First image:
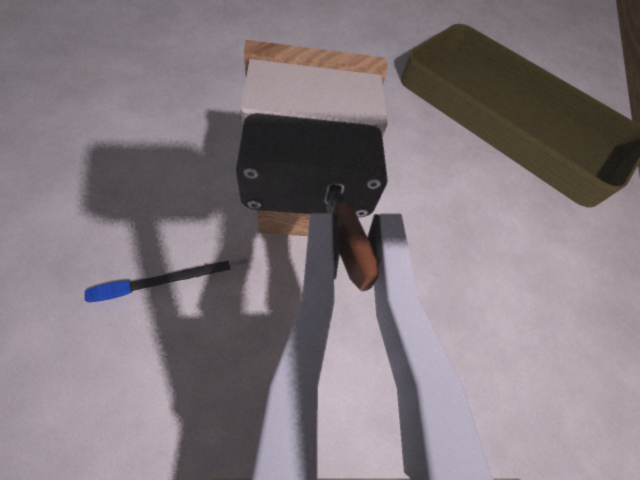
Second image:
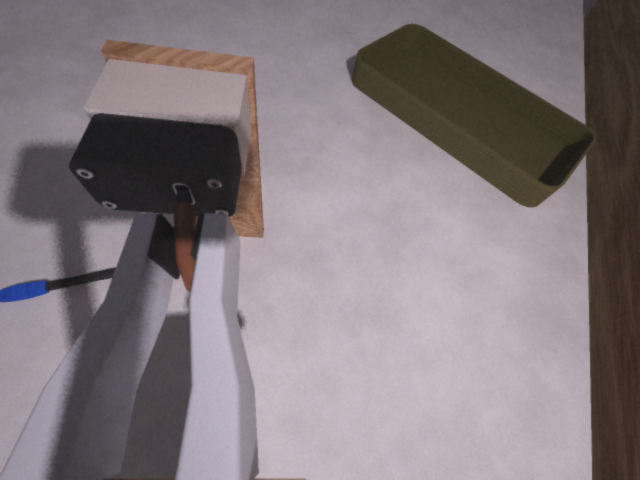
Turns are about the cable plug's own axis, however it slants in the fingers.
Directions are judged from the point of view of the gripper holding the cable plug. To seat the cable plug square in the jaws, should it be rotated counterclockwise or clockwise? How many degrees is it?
Counterclockwise, 9°
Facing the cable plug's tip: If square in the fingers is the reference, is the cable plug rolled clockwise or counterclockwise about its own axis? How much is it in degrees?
Counterclockwise, 9°
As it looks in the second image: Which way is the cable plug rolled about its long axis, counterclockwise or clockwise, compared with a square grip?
Clockwise
